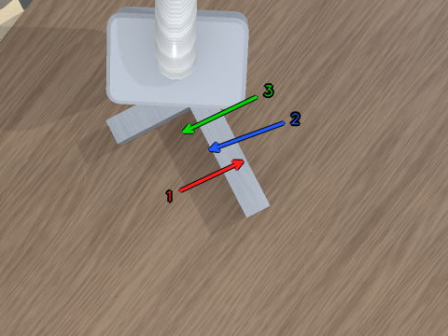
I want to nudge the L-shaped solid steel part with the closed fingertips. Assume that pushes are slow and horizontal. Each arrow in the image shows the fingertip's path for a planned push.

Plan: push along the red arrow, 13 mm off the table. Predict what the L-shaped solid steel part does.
It slides, and turns counterclockwise by about 25° (seen from above).
